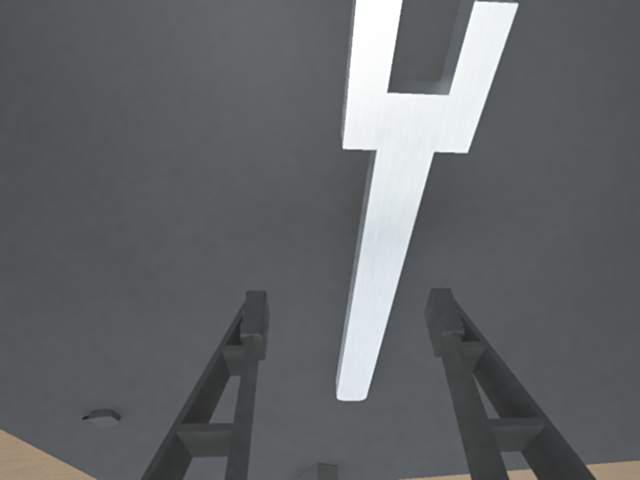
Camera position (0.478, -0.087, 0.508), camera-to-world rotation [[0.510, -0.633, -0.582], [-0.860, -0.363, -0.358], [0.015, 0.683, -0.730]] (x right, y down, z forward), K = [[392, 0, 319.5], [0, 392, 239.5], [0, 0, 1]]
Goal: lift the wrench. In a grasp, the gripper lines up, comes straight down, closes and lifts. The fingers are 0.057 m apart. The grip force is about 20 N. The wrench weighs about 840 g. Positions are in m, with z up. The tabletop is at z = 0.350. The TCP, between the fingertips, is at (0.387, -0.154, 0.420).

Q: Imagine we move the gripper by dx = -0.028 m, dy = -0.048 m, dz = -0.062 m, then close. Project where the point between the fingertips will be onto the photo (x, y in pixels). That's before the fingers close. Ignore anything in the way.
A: (384, 266)

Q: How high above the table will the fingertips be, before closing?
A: 0.008 m

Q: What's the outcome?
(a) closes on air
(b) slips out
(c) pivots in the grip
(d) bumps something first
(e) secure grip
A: e

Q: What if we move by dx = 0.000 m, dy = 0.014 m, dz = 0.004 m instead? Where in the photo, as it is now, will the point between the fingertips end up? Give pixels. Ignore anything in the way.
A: (315, 298)

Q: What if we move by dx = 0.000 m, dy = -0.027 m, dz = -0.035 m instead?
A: (392, 258)

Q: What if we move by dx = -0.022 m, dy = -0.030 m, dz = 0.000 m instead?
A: (377, 352)

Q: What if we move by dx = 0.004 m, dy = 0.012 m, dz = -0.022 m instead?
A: (323, 240)

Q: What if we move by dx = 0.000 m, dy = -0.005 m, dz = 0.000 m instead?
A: (358, 306)

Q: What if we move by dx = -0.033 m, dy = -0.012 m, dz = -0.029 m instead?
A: (326, 298)

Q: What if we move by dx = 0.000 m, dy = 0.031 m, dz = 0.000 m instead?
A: (270, 272)

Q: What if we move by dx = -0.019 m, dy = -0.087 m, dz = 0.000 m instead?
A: (479, 381)
